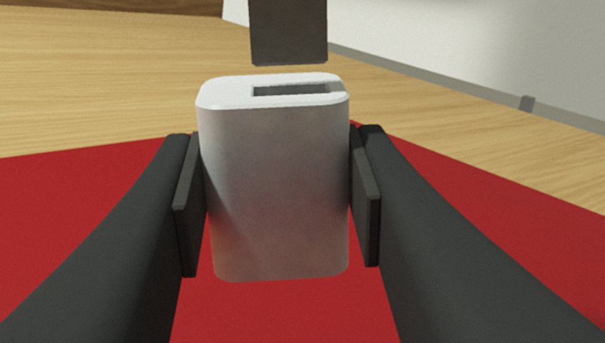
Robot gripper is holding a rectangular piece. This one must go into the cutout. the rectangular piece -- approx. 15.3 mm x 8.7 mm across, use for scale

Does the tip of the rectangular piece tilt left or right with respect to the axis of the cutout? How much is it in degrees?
0°

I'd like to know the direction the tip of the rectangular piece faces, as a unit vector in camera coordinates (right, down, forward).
[0.03, 0.92, 0.40]

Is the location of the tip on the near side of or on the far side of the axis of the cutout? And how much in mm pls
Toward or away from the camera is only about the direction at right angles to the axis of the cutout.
0.0 mm

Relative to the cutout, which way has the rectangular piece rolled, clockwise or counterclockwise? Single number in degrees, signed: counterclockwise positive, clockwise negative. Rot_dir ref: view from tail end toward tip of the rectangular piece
0

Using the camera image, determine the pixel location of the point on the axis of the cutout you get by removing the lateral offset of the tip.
[289, 61]

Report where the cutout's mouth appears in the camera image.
[290, 88]

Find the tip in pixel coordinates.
[289, 61]

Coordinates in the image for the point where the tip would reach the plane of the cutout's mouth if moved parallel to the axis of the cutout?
[290, 88]
